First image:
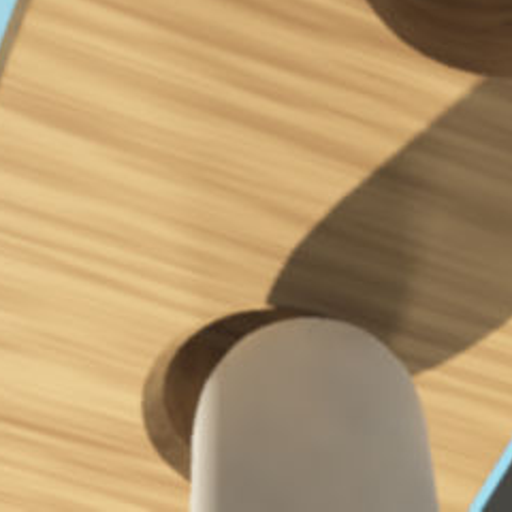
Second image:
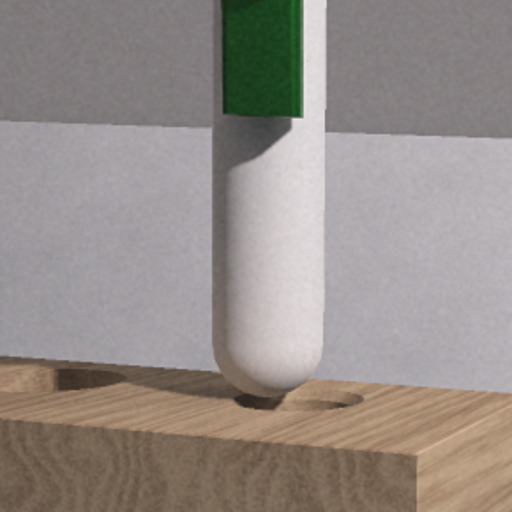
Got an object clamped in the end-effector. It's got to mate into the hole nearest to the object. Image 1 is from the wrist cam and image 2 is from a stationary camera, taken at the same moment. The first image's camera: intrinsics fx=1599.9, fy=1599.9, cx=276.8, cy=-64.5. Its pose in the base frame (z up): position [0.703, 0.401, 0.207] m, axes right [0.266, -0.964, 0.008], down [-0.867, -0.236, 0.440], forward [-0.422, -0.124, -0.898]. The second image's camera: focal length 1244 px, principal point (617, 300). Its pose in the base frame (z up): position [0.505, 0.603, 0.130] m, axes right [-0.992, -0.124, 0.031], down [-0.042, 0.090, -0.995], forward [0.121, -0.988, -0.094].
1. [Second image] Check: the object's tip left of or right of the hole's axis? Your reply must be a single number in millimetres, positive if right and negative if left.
-6
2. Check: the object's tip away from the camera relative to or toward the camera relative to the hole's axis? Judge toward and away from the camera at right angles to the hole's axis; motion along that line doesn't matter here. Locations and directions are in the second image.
away
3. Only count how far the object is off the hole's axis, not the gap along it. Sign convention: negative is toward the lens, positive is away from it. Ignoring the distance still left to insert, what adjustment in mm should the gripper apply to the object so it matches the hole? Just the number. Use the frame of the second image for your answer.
-4
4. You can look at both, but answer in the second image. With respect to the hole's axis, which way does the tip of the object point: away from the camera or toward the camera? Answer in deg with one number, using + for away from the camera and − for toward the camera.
-1
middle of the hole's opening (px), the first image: (270, 407)
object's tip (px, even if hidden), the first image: (306, 359)
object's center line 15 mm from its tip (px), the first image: (312, 474)
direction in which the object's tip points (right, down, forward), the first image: [-0.02, -0.44, 0.90]
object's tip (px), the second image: (268, 395)
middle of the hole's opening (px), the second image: (298, 399)
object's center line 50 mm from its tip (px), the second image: (269, 141)
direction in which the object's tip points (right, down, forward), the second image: [-0.03, 1.00, 0.08]
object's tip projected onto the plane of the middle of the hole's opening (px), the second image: (268, 396)
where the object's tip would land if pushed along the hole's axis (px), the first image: (306, 357)
